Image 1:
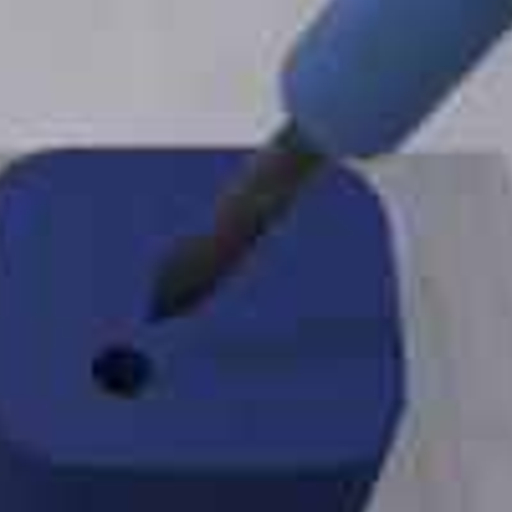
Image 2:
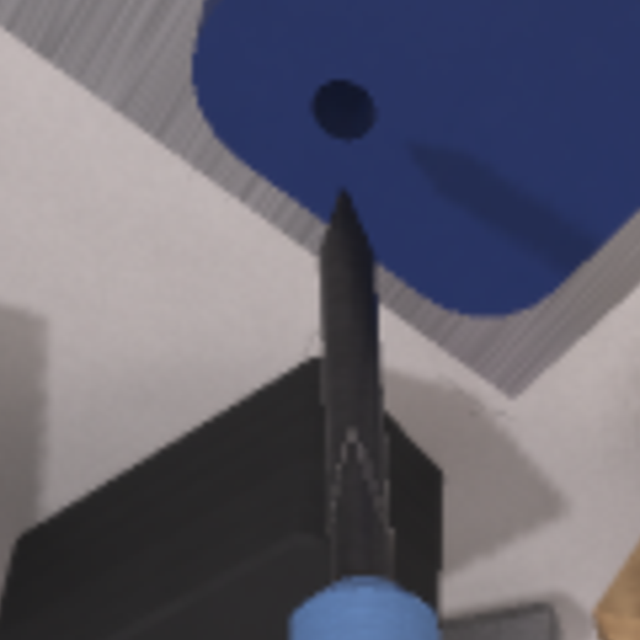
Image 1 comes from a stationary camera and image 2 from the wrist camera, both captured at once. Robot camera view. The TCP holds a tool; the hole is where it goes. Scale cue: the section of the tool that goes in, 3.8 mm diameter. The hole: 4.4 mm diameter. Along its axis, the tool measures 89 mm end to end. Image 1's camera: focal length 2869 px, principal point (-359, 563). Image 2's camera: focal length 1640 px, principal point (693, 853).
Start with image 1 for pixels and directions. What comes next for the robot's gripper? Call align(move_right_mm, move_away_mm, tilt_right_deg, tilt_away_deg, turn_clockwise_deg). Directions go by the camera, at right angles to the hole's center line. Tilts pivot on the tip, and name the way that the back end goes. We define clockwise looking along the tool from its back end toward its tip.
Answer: align(-1.2, 0.5, -14, 5, 0)
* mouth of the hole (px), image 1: (122, 370)
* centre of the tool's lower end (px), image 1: (151, 319)
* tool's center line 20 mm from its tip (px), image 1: (259, 195)
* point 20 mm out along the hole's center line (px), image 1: (156, 213)
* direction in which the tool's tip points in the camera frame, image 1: [-0.18, 0.32, 0.93]
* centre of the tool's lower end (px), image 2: (343, 191)
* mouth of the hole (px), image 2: (344, 110)
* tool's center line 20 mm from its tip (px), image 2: (355, 436)
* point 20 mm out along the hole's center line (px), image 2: (326, 279)
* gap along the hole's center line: 8.1 mm
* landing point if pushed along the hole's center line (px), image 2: (349, 128)
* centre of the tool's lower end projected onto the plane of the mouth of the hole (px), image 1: (137, 379)
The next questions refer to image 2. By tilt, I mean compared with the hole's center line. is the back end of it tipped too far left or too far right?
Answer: right
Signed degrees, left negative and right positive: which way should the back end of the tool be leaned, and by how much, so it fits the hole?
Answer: -6°
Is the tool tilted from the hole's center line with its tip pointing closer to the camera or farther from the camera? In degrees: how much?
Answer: 14 degrees closer
